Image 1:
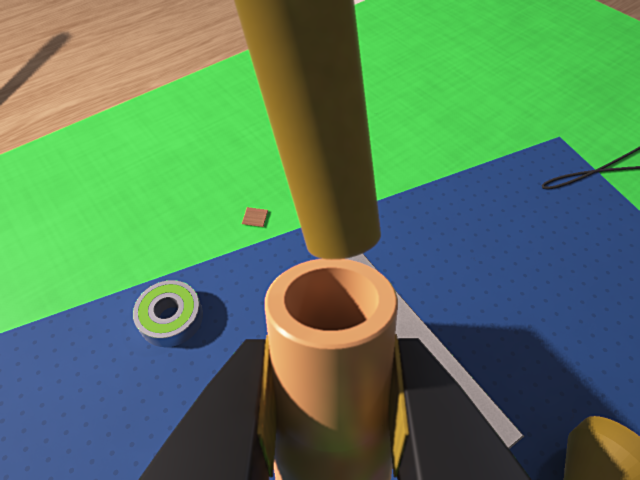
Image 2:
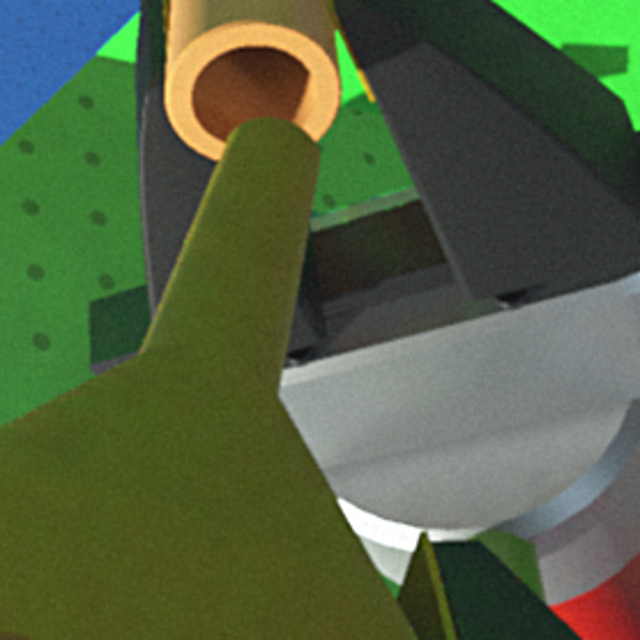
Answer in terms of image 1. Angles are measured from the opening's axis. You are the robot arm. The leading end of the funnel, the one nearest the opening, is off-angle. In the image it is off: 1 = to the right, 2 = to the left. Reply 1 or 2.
1
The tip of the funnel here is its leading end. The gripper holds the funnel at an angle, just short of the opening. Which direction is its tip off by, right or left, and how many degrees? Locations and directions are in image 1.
Right, 10 degrees
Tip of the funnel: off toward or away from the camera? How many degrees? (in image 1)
Toward, 5°
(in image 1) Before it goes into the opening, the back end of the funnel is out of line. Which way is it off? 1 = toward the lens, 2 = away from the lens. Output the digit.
2
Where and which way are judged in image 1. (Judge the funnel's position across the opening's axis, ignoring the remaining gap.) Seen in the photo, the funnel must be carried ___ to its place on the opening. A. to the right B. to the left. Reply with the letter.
B
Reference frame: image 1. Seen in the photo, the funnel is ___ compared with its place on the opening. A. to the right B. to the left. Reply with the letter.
A
